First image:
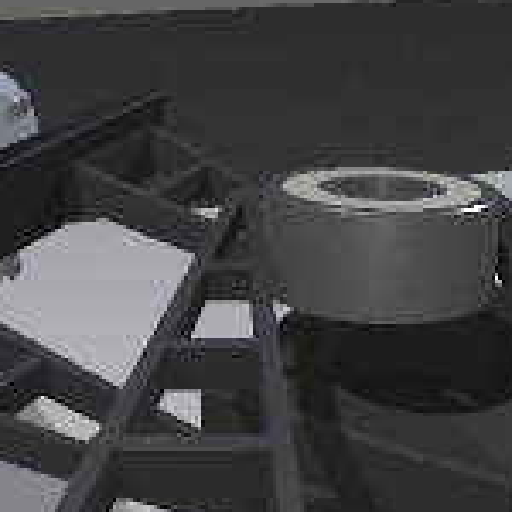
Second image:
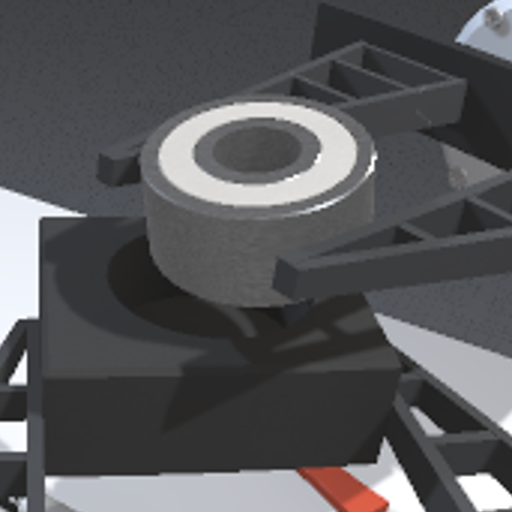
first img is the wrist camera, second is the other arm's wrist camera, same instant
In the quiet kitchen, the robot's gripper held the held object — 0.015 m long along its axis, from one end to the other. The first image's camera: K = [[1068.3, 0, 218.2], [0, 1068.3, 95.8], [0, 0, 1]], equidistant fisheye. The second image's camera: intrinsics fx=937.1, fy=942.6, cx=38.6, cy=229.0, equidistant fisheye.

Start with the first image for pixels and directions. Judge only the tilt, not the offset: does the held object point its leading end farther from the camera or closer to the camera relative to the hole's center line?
Closer

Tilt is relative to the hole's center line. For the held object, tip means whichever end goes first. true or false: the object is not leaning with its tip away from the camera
true

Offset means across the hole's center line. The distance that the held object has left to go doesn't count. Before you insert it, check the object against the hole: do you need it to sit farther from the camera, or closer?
Farther

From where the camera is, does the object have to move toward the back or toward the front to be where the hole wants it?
back
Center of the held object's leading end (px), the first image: [377, 286]
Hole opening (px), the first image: [426, 351]
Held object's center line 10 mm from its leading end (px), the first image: [381, 220]
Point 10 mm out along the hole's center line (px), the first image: [433, 294]
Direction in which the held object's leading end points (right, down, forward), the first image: [-0.02, 0.99, 0.12]
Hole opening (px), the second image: [211, 277]
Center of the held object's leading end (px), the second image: [260, 233]
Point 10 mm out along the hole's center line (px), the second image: [217, 223]
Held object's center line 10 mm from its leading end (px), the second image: [258, 178]
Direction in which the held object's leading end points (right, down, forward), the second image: [0.16, 0.81, 0.56]
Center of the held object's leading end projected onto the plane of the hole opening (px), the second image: [251, 299]
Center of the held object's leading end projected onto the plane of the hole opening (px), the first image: [371, 355]

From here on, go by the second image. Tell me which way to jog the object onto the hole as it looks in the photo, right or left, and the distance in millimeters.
Left, 7.0 millimeters

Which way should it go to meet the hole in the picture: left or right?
Left

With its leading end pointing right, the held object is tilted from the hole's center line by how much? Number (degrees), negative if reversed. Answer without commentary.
+8
